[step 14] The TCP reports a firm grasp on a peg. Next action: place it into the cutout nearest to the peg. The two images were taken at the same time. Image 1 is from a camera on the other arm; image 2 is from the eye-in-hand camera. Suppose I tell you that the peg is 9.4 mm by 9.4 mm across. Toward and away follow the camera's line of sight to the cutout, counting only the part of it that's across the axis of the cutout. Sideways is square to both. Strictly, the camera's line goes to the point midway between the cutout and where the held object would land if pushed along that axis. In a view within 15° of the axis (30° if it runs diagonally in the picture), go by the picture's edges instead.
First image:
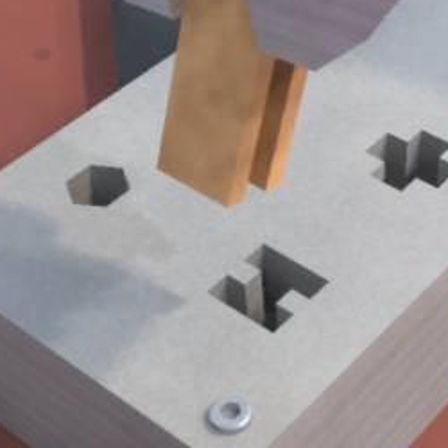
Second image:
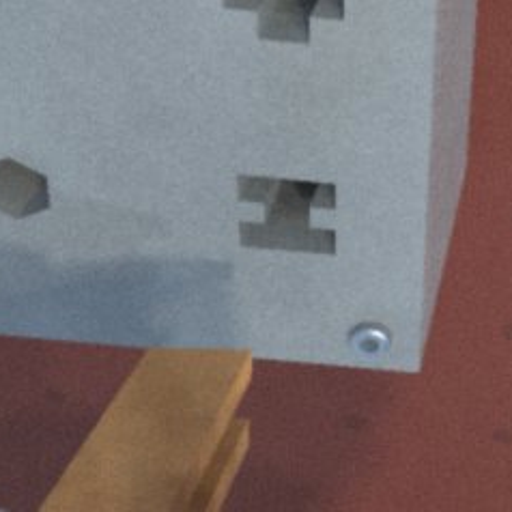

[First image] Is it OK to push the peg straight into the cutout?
No. Swing the peg's back end 16° to the left and 14° toward the viewer, pivoting on its tip. Twist it 3° clockwise, as seen from its back end. Move the peg 4.3 mm to the right and 0.9 mm away from the viewer. Then push it straight in.
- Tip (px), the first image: (219,177)
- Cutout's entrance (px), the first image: (268,286)
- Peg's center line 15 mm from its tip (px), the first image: (247,41)
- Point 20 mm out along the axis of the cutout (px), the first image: (258,157)
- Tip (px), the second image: (198,397)
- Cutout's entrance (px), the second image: (287,215)
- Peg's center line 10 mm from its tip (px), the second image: (157,472)
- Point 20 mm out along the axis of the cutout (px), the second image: (216,387)
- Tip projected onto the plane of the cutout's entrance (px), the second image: (265,238)
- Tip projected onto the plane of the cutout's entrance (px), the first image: (232,295)

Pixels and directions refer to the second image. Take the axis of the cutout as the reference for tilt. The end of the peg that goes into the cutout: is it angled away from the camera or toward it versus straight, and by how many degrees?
Away from the camera, 21°
